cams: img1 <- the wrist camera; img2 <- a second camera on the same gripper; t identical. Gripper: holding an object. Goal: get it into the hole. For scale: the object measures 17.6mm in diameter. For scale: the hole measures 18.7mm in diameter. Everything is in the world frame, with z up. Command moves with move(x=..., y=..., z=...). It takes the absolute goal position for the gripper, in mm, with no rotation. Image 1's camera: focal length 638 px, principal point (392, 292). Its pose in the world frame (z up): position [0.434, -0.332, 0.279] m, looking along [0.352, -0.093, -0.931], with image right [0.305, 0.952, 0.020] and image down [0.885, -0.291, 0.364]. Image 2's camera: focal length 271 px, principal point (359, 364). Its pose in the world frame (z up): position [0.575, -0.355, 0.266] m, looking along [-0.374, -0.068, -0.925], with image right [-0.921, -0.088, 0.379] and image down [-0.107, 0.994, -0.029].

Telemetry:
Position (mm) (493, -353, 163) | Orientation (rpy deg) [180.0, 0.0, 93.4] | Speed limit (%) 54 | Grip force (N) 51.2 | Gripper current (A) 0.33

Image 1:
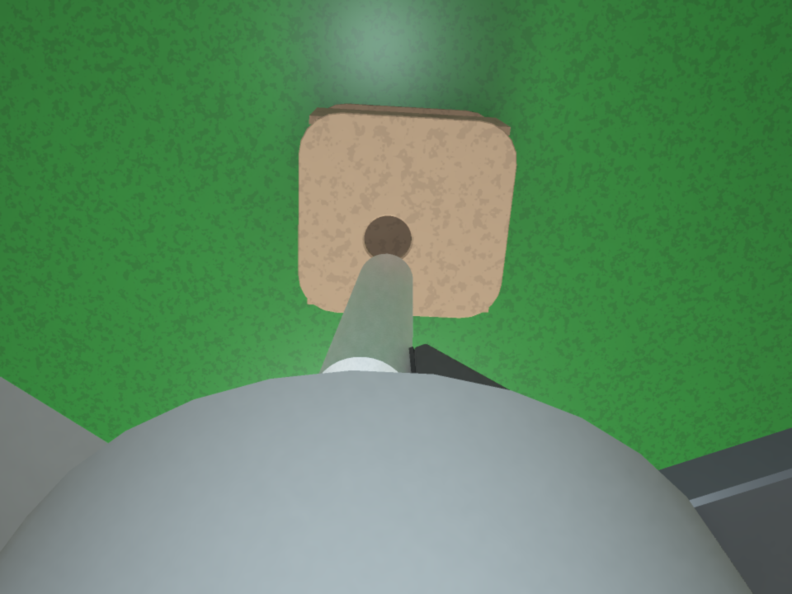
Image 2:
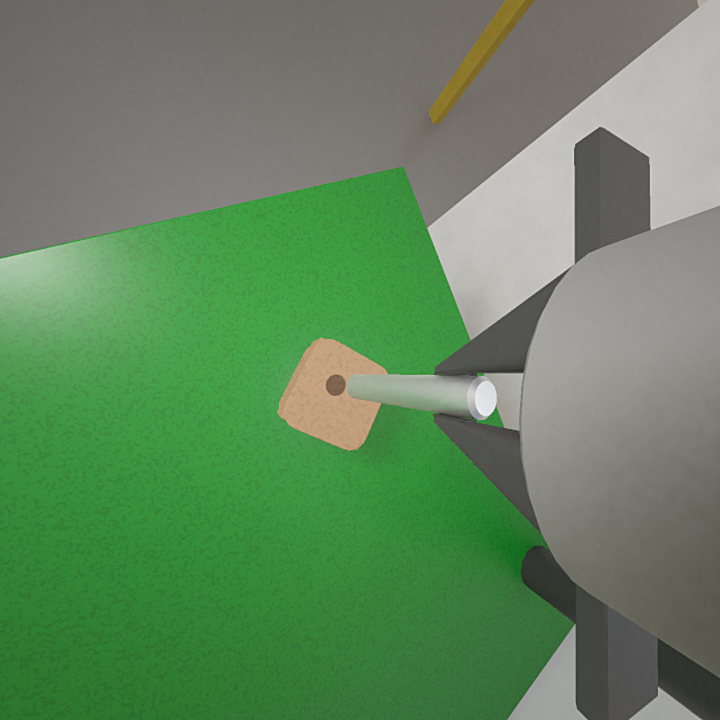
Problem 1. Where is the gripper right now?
(493, -353, 163)
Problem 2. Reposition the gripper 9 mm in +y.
move(x=493, y=-344, z=163)
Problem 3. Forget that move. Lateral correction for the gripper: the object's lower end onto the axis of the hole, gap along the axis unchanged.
move(x=493, y=-352, z=163)
